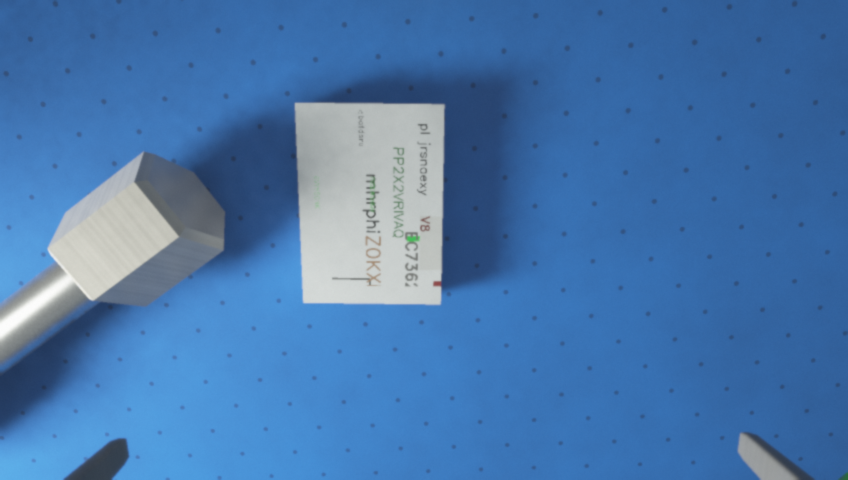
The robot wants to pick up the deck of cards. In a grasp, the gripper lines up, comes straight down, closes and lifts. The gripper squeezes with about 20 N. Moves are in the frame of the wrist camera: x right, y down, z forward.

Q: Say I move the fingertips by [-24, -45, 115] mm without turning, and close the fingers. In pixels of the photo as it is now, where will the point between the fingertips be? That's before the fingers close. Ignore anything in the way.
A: [368, 216]

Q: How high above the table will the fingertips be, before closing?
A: 26 mm

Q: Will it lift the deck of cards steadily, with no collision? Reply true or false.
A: false
